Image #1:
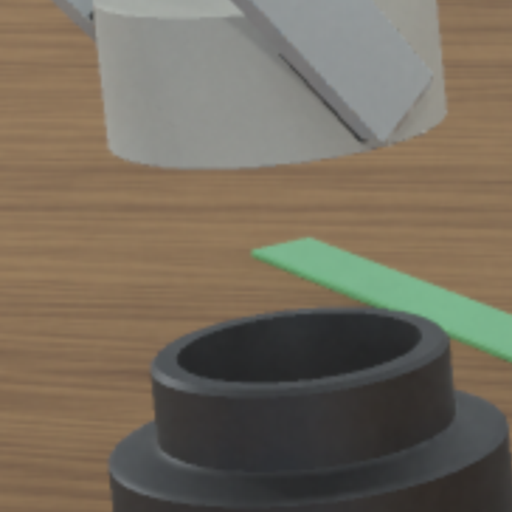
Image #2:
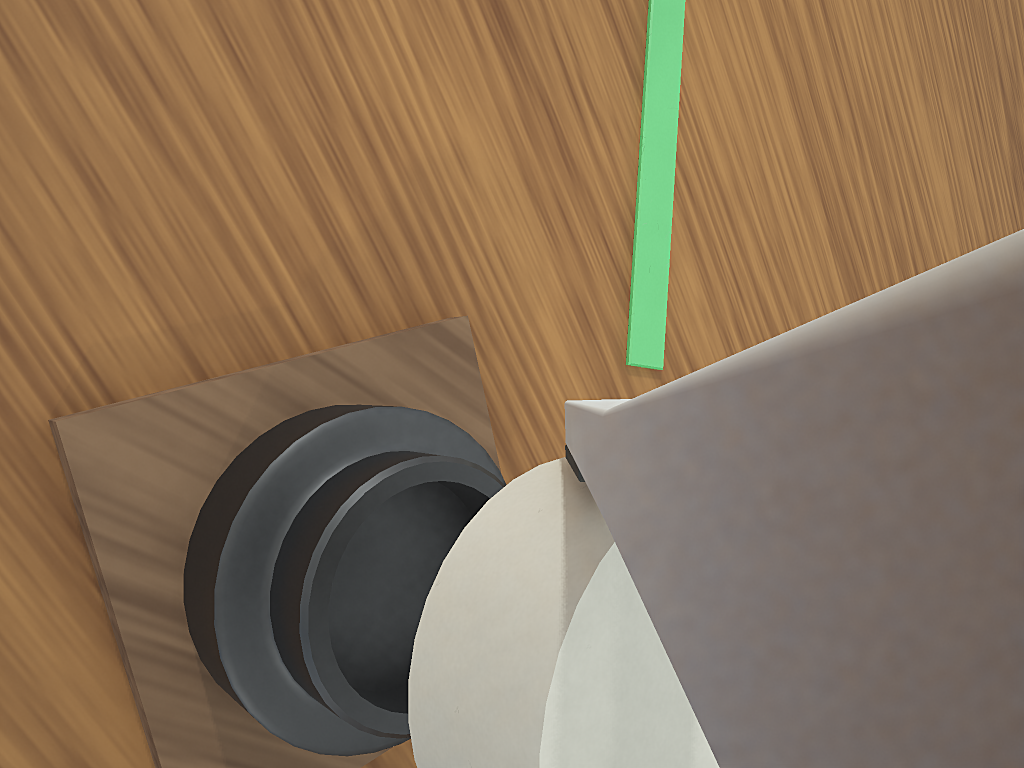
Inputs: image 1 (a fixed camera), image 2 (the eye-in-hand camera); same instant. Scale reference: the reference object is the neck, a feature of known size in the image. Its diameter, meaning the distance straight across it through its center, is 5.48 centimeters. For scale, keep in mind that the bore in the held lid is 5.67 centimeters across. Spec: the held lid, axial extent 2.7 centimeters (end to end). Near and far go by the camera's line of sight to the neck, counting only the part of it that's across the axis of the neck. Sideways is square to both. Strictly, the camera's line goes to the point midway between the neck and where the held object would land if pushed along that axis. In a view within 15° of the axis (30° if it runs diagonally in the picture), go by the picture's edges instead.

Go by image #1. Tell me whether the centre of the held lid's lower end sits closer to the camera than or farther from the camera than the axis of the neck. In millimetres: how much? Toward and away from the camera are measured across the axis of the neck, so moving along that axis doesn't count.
0.0 mm
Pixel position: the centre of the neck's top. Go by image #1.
(299, 346)
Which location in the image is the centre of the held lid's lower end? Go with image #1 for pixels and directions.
(277, 128)
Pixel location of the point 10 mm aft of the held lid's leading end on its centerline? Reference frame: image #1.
(272, 74)
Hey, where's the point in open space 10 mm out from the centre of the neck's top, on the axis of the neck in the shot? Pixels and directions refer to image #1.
(293, 293)
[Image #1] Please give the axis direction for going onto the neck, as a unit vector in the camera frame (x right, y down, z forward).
[0.09, 0.98, 0.18]
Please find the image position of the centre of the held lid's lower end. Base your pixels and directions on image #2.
(576, 651)
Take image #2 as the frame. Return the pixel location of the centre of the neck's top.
(434, 595)
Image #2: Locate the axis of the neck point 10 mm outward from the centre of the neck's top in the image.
(463, 607)
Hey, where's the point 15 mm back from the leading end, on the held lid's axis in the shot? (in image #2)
(649, 679)
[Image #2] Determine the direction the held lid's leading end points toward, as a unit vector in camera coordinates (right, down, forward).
[-0.62, 0.00, 0.78]
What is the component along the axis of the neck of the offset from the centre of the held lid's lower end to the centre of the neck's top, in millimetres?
40.4
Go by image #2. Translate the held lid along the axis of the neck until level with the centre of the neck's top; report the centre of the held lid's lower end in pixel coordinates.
(434, 595)
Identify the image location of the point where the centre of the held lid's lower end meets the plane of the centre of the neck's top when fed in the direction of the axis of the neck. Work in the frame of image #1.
(299, 346)
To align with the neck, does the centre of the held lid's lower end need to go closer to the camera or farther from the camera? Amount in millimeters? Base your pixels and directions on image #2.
0.0 mm
